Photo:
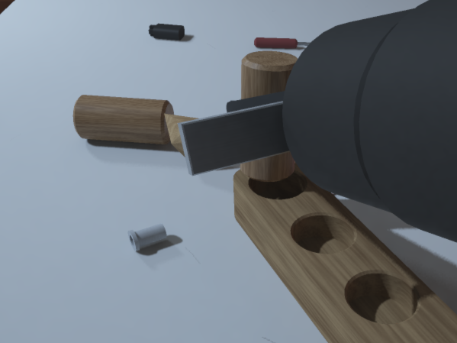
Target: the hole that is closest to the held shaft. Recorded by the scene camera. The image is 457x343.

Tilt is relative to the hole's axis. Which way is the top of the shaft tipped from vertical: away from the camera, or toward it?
away
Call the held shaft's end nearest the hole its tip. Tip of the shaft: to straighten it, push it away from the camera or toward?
Away
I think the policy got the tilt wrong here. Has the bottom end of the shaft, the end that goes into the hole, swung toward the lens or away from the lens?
toward
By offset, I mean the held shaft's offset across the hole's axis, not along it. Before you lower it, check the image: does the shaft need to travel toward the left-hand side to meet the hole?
No
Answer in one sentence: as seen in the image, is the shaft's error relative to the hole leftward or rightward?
Its error is leftward.
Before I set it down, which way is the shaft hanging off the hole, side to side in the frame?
Left
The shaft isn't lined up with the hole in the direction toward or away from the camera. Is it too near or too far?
Too far
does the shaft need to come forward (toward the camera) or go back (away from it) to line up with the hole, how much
forward, 5 mm
